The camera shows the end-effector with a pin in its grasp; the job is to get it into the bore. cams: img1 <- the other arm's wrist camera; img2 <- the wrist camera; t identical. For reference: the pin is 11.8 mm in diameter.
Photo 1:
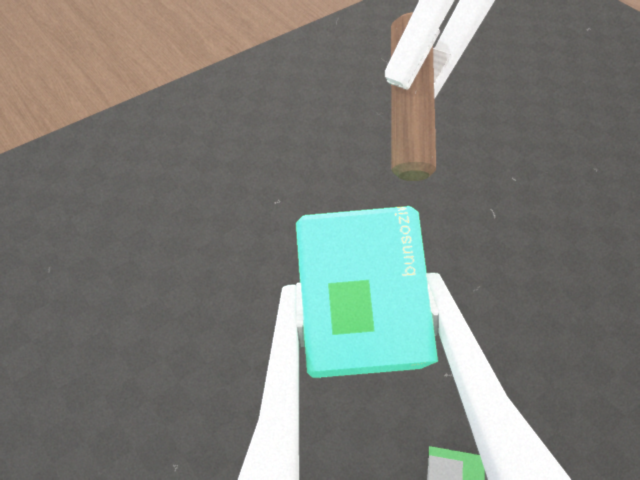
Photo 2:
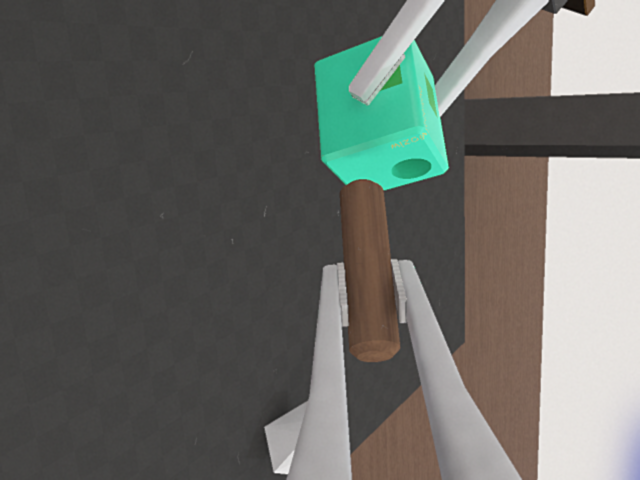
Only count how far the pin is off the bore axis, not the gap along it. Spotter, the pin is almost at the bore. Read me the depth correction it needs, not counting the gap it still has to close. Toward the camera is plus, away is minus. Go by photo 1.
+10.8 mm
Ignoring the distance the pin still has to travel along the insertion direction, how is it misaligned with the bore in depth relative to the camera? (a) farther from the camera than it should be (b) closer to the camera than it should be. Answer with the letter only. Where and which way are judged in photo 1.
a
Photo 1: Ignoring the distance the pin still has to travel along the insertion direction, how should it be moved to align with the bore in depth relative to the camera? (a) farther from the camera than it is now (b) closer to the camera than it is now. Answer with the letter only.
b
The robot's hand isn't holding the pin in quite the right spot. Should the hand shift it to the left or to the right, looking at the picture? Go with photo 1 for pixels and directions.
It should shift it to the left.
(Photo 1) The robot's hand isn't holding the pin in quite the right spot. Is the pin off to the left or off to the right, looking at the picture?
It's off to the right.
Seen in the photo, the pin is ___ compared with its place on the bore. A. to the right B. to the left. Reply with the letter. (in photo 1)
A
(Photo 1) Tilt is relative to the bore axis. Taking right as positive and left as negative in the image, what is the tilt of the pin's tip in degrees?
-6°
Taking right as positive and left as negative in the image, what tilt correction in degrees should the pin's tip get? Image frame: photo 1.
6°
